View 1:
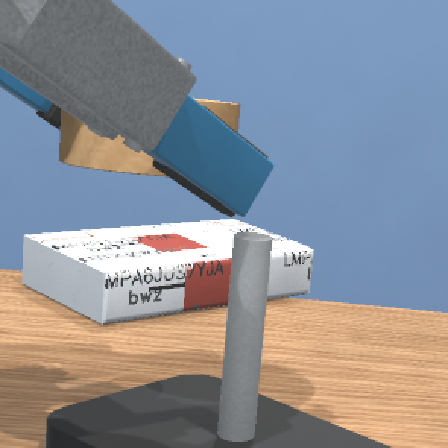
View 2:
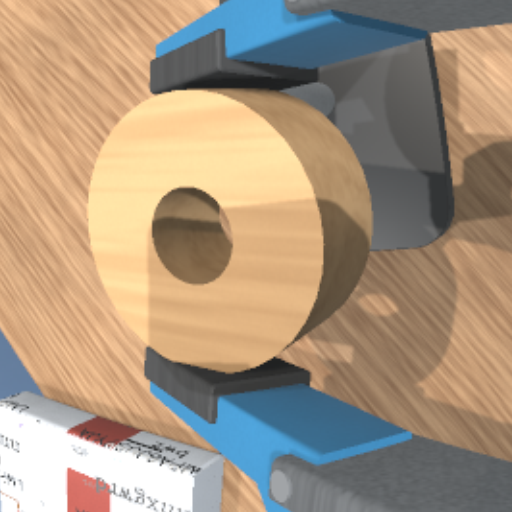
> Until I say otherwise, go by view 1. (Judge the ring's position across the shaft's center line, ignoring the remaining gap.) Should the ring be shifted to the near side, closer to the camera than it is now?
Yes
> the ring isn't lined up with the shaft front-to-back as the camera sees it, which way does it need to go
forward, toward the camera
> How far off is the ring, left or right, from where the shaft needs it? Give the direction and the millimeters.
31.1 mm left
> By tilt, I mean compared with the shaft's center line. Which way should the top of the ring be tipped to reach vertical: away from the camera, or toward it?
toward
